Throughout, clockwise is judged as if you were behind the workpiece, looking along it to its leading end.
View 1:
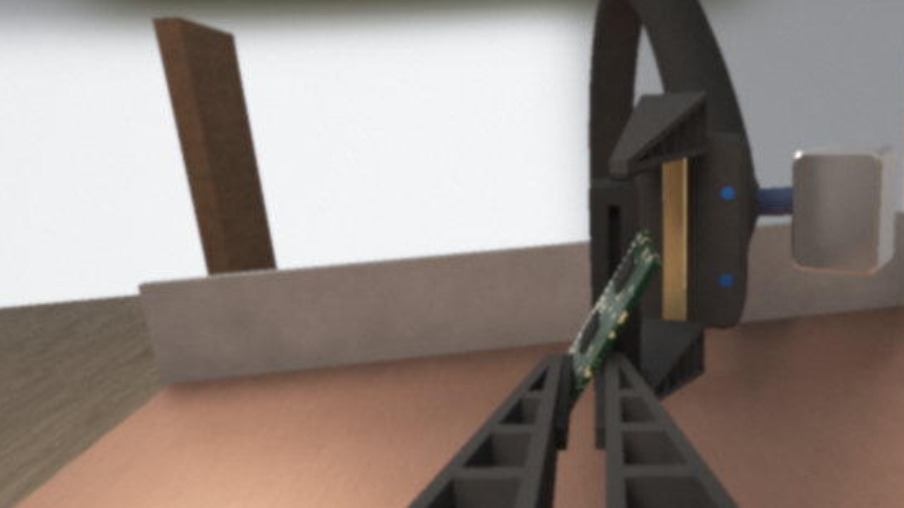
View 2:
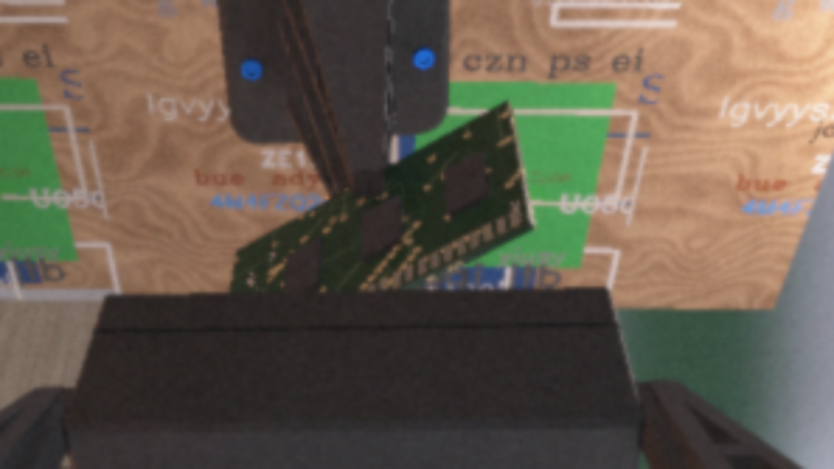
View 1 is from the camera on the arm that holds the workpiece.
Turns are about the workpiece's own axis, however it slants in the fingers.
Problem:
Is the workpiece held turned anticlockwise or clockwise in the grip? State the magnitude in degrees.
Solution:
Clockwise, 31 degrees
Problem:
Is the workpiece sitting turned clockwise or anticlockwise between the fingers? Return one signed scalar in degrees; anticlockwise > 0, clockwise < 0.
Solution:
-31
